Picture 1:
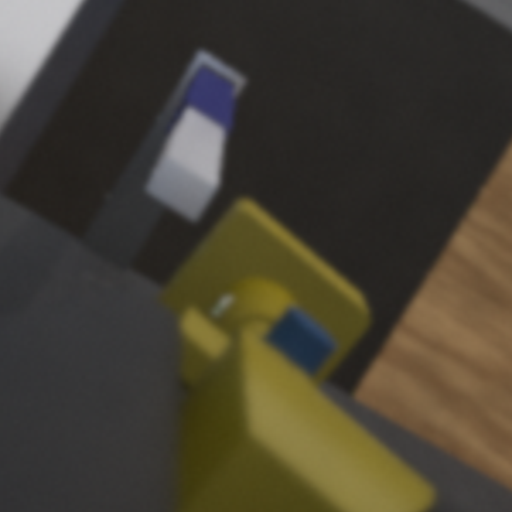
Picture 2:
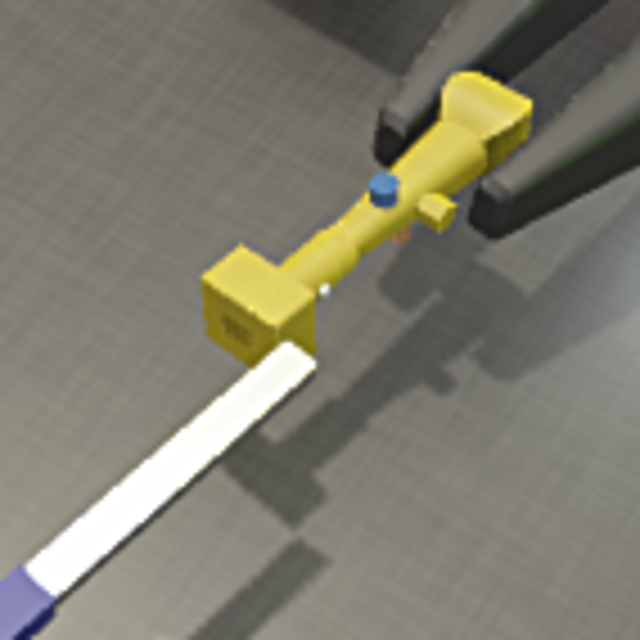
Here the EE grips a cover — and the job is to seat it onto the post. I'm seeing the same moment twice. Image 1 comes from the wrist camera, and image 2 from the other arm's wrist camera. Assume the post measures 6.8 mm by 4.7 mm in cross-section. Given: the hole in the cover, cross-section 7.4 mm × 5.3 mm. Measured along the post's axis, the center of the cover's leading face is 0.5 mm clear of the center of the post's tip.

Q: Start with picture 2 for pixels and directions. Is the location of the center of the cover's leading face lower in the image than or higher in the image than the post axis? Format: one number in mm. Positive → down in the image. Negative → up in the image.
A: -10.9
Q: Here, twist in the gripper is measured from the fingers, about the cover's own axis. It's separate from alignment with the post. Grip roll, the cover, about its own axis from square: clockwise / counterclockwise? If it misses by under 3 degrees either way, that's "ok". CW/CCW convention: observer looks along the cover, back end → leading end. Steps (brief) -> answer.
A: Across its leading end, its midline runs from (201, 307) to (276, 359)
Square in the fingers, that would run from (201, 302) to (276, 363)
So it's rolled about 8° clockwise
Answer: Clockwise
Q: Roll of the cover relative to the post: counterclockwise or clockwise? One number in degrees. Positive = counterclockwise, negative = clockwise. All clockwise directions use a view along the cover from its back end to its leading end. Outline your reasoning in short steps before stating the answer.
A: Across its leading end, its midline runs from (201, 307) to (276, 359)
Matched to the post, that would run from (201, 302) to (276, 363)
So it's rolled about 8° clockwise
Answer: -8
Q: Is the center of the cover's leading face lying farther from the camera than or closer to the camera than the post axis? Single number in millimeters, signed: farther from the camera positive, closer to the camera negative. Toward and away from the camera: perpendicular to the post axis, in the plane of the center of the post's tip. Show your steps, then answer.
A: Leading end at (238, 332), post at (300, 360)
Gap along the axis ≈ 0.5 mm
Pushed straight on, it lands at (236, 334)
Its miss has a component of 31.2 px farther from the camera
Scale that way ≈ 2.74 px/mm
Offset = 31.2 / 2.74 = 11.4 mm
Answer: 11.4
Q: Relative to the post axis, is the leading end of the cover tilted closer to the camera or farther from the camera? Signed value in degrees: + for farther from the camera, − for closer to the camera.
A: 1
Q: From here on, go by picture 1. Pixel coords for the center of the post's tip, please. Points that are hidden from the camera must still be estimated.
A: (181, 188)
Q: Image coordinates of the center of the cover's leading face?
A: (258, 302)
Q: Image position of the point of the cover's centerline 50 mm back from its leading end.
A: (259, 428)
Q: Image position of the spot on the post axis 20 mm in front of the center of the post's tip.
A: (172, 218)
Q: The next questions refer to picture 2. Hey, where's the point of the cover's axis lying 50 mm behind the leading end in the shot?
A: (423, 178)
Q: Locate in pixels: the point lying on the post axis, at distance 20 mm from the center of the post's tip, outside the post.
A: (376, 294)
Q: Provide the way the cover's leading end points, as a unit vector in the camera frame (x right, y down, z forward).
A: [-0.73, 0.62, -0.28]
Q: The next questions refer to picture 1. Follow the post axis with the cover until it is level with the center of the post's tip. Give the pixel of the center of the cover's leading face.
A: (258, 301)
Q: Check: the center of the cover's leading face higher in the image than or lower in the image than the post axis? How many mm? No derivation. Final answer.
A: Lower, 13.0 mm
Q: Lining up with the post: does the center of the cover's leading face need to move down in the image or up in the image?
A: Up
